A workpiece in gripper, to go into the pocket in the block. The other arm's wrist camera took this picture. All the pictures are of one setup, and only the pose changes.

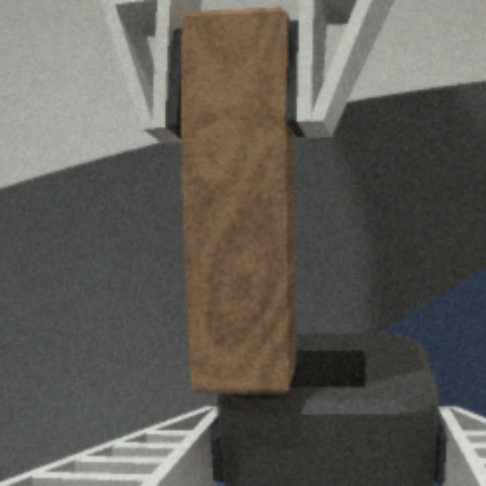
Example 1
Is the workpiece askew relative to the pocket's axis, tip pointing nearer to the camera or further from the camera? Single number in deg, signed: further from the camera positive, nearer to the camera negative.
-3
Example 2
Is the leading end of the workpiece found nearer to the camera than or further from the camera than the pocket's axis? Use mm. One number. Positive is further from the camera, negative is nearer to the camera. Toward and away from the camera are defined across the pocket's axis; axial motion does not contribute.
-11
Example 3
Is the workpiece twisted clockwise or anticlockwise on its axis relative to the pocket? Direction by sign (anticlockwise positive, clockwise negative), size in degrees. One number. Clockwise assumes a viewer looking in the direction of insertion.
1
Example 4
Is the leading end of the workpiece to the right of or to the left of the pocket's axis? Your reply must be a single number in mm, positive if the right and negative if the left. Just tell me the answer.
-10
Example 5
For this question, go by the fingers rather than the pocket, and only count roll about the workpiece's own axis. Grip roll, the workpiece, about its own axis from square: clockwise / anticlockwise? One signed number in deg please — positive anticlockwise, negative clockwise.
6
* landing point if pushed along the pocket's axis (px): (247, 393)

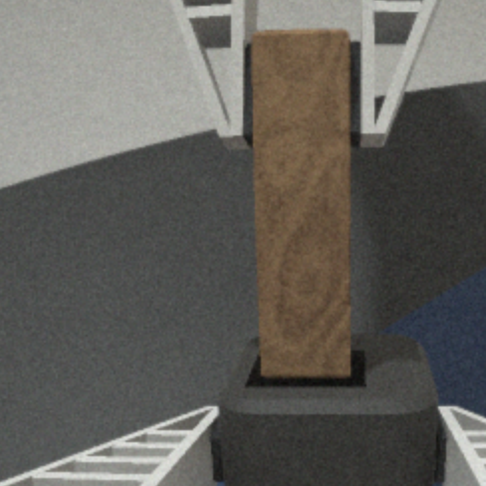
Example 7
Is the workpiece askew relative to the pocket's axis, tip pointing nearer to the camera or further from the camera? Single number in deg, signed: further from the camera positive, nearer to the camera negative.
0
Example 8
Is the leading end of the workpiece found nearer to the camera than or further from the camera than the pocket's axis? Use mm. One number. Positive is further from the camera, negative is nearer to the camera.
0
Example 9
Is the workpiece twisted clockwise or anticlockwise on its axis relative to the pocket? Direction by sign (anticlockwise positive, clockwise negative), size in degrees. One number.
0
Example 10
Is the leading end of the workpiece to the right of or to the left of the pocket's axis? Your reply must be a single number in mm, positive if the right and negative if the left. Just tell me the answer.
0
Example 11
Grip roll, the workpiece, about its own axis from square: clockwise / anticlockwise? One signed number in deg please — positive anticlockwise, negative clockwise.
0
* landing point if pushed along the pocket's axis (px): (308, 367)

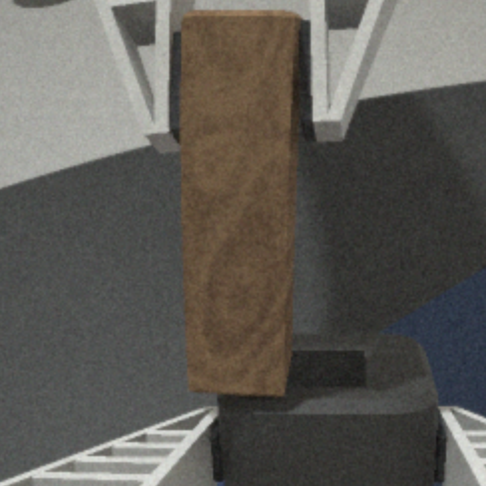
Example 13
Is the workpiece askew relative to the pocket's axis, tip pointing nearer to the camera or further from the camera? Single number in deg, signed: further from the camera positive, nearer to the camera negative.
8
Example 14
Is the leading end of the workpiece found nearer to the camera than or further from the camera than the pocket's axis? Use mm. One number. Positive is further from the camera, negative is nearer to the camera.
-9
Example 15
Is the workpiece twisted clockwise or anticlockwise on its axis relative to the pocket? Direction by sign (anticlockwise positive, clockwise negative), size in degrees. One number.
0
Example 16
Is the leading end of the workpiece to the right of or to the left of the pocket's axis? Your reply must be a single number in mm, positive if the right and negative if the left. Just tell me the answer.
-11
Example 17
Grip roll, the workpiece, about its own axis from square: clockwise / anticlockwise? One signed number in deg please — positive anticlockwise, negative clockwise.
-1
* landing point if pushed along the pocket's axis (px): (243, 388)
